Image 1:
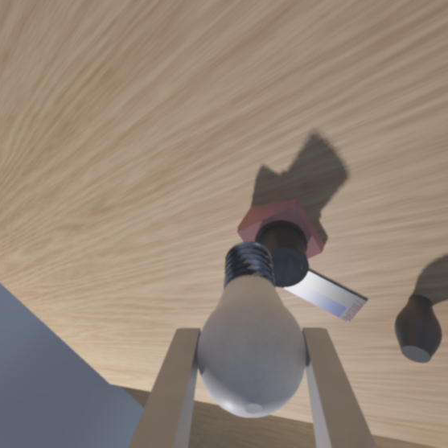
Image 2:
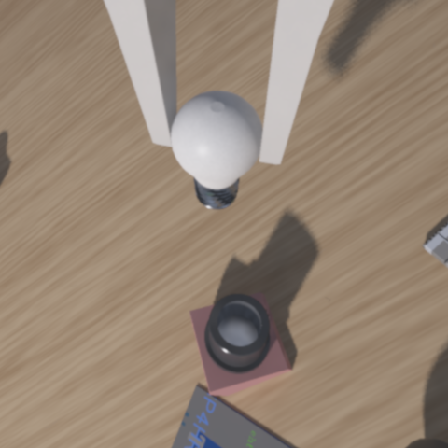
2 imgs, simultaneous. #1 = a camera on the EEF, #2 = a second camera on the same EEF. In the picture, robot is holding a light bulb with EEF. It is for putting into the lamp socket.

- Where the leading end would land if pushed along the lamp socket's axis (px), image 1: [247, 206]
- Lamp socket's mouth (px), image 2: [239, 322]
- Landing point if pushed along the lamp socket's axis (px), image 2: [215, 238]
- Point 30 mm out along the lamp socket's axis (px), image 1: [291, 315]
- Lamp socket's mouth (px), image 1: [284, 268]
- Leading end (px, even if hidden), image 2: [216, 191]
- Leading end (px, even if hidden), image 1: [248, 258]
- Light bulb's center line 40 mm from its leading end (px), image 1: [252, 367]
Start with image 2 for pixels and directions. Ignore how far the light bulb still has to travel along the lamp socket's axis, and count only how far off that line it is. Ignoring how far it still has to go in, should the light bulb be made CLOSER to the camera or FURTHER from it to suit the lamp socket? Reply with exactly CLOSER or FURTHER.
CLOSER
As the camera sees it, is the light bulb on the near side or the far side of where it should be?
the far side
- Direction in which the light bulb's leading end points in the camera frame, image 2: [0.05, 0.55, 0.84]
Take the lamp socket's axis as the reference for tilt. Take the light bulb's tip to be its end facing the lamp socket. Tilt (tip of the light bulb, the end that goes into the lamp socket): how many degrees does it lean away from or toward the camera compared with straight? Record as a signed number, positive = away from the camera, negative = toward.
6°
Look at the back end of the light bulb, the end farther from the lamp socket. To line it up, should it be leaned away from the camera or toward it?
Away
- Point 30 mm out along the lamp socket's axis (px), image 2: [243, 294]
